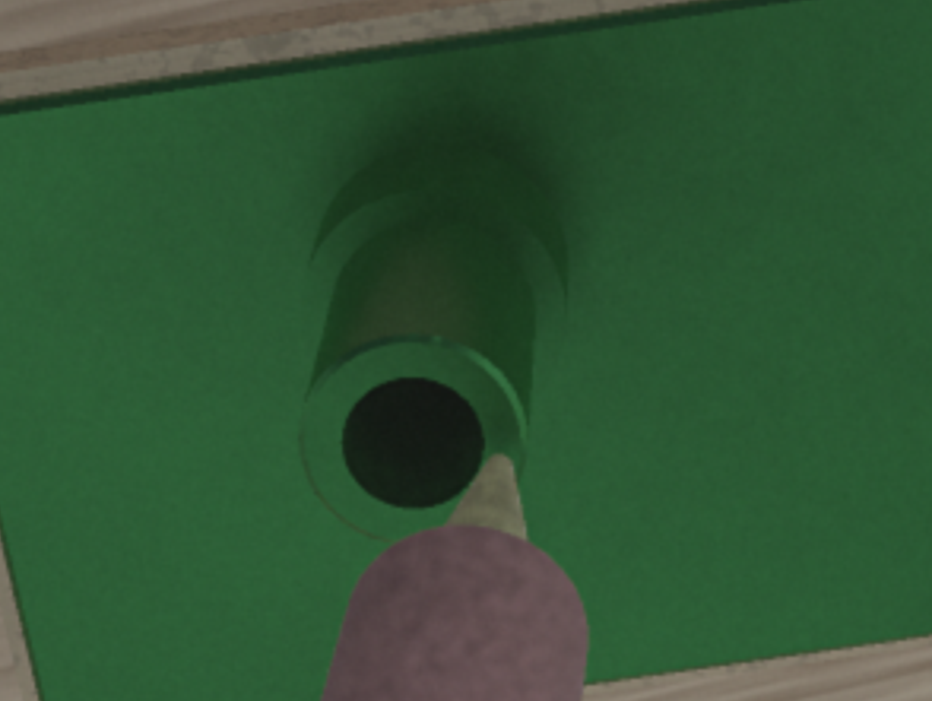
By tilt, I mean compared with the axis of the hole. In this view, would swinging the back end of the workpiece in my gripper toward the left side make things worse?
Yes
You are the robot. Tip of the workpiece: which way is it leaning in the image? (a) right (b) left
a
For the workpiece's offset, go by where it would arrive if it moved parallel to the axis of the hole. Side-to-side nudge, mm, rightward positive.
-5.1 mm
